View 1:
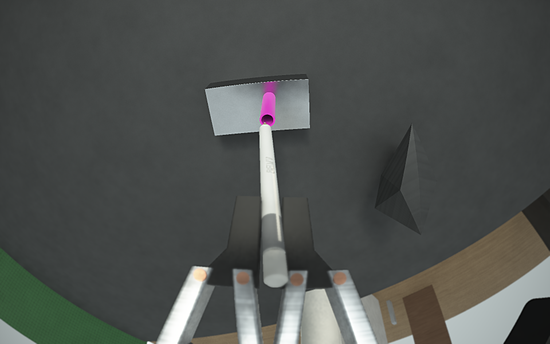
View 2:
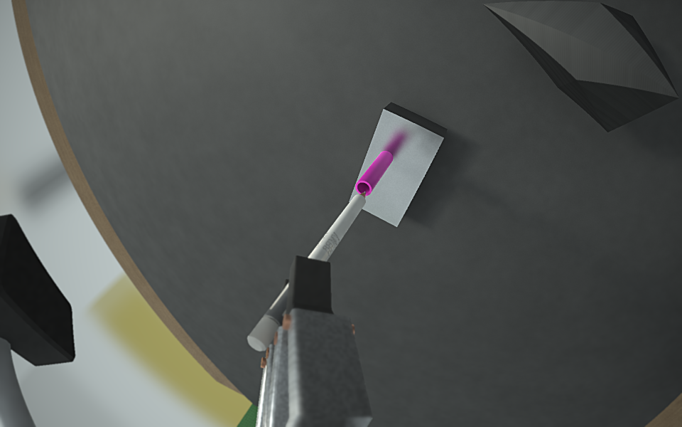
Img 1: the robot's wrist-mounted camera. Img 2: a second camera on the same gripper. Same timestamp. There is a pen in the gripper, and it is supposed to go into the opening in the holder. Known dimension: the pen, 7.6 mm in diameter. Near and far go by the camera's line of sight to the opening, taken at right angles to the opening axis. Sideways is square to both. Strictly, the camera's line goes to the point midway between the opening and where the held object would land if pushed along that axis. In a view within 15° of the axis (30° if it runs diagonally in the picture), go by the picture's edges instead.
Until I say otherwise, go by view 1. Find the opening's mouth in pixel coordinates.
(267, 120)

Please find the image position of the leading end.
(264, 122)

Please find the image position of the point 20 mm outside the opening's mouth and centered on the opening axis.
(266, 133)

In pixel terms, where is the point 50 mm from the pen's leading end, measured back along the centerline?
(267, 164)

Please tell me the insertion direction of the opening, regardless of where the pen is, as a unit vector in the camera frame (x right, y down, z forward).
[0.02, -0.60, 0.80]

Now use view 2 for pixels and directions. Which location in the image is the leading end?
(365, 192)

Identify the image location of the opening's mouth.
(363, 188)

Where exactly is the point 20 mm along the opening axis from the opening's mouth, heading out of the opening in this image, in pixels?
(350, 205)

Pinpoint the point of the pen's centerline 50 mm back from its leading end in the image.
(331, 239)

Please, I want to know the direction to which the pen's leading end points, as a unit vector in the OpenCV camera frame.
[0.39, -0.52, 0.76]

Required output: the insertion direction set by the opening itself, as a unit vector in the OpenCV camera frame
[0.42, -0.56, 0.72]

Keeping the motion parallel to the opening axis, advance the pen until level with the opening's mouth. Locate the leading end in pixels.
(365, 192)

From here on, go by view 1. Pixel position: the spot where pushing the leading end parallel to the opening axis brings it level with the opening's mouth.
(264, 122)

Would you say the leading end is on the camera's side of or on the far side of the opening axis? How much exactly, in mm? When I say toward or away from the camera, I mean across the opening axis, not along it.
Far side, 2.2 mm

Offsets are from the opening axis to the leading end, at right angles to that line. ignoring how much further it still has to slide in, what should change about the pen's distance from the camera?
make it closer

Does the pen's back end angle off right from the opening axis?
Yes

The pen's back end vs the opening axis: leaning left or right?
Right

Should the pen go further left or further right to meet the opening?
right

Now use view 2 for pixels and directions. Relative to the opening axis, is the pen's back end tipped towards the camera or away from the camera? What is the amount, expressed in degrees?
Towards, 4°

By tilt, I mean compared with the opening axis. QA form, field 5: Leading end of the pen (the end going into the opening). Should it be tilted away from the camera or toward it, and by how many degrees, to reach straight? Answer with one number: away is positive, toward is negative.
-4°
